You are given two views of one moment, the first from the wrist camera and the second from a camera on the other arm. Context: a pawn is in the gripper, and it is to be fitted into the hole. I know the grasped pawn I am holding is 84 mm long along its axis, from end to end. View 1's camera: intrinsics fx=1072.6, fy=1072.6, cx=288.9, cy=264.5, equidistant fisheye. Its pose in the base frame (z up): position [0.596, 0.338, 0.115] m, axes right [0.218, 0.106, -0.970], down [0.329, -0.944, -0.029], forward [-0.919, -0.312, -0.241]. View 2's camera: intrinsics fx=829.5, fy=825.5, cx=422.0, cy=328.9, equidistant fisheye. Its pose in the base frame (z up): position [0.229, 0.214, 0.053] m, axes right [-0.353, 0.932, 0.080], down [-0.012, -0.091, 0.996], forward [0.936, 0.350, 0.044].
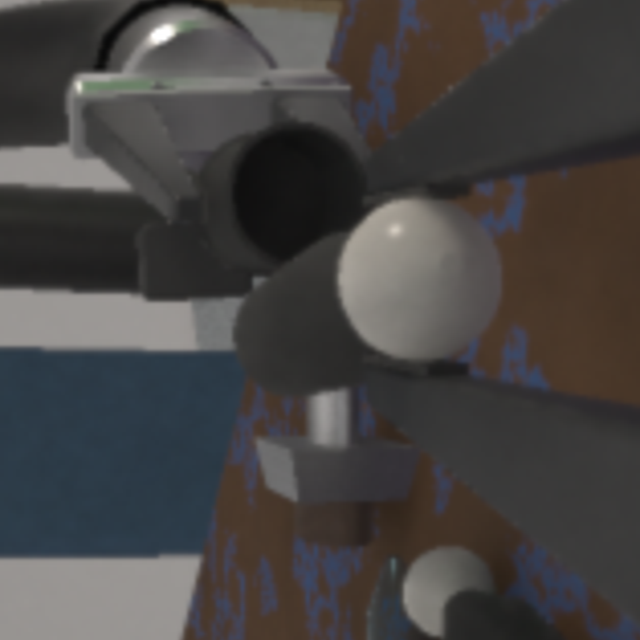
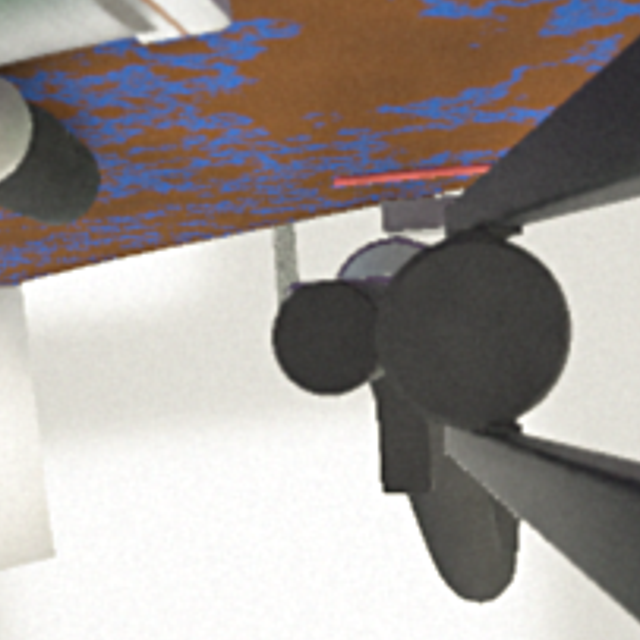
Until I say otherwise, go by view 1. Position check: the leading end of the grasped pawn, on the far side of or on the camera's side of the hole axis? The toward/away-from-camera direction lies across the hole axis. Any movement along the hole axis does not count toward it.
camera's side

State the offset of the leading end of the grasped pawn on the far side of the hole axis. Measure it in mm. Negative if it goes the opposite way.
-3.6

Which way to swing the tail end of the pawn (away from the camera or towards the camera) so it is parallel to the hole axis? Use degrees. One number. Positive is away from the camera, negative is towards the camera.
1.4

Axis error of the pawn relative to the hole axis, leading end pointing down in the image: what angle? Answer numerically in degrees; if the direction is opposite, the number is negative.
9.4

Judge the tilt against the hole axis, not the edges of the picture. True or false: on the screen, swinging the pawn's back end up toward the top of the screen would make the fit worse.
True

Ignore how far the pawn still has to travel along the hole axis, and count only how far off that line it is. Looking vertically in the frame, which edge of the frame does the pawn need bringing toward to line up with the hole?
The top edge
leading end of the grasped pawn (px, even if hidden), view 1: (293, 336)
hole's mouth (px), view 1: (298, 195)
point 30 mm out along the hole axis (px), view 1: (345, 183)
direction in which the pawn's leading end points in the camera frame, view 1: [-0.24, 0.17, 0.95]
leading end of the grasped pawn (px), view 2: (326, 338)
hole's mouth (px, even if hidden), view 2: (463, 321)
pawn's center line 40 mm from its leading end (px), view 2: (366, 328)
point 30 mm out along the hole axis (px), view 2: (455, 313)
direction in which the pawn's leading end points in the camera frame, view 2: [-0.15, 0.05, -0.99]
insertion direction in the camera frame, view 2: [0.02, 0.08, -1.00]

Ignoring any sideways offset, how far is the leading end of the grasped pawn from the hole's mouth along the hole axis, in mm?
Can't tell exactly at this size: roughly 0 to 23 mm. A closer look would settle it.
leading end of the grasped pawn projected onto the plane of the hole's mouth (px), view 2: (324, 340)
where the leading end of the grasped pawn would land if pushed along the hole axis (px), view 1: (287, 334)
